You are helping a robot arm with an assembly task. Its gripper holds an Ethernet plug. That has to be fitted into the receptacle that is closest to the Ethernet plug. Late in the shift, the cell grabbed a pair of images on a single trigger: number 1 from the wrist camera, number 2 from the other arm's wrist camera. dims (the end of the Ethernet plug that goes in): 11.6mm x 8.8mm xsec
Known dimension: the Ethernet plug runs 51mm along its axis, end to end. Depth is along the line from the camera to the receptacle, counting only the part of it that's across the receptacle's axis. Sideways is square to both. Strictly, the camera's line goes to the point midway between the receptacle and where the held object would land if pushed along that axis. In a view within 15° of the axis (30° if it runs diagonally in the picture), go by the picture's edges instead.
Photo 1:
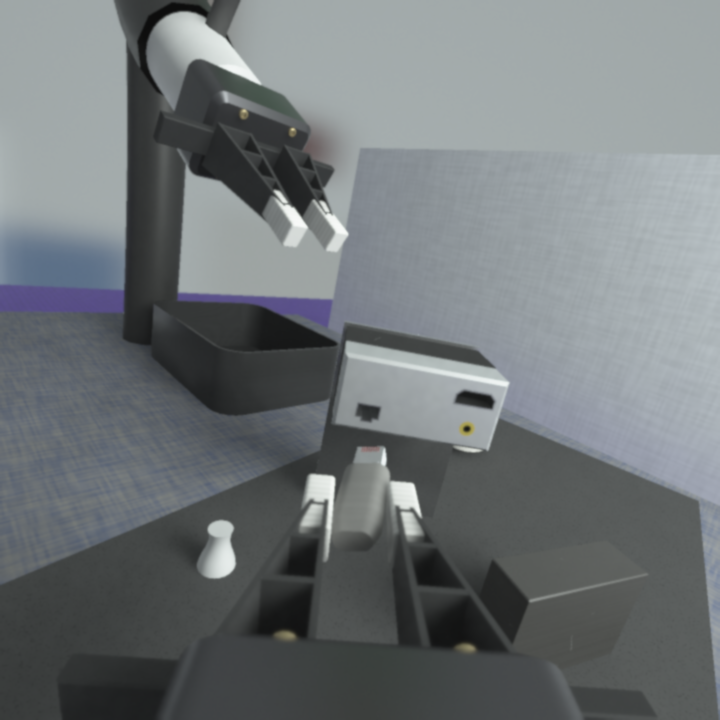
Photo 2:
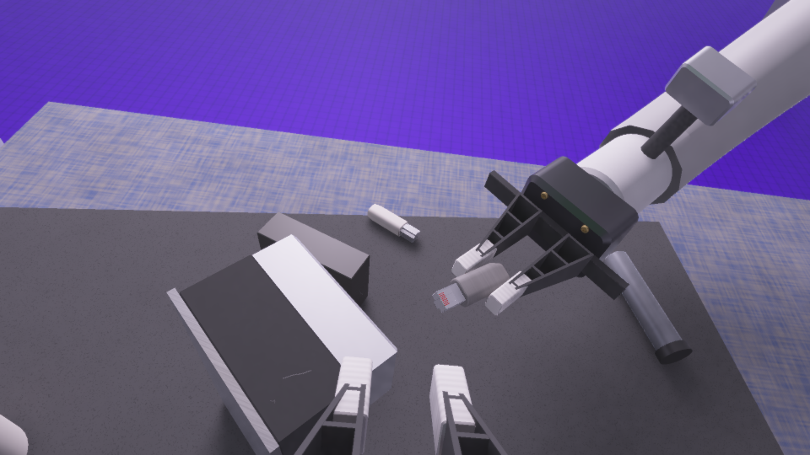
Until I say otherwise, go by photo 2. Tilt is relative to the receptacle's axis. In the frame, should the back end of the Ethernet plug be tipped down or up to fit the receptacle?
up
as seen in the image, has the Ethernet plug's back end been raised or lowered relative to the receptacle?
it's been lowered.
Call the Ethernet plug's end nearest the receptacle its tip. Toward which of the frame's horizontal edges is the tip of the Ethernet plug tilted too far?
Toward the top edge
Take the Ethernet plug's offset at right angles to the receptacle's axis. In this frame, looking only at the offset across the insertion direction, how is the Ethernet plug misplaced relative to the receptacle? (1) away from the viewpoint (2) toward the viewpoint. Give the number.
2
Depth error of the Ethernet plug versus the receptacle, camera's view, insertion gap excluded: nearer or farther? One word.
nearer
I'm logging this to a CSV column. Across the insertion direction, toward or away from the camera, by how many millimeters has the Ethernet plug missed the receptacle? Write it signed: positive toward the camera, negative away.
1.6
